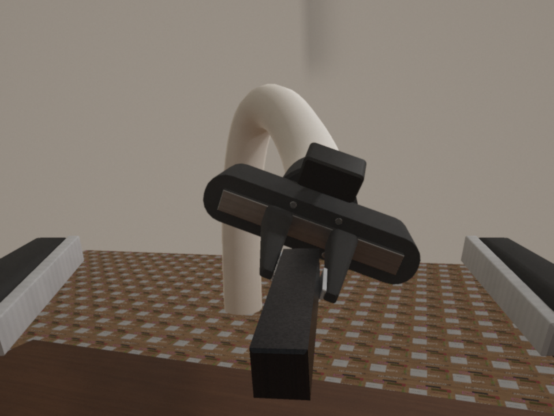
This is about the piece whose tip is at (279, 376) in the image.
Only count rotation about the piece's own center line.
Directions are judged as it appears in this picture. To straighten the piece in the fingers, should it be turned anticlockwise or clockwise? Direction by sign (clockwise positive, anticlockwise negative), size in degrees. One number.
22
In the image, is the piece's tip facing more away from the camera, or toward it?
Toward
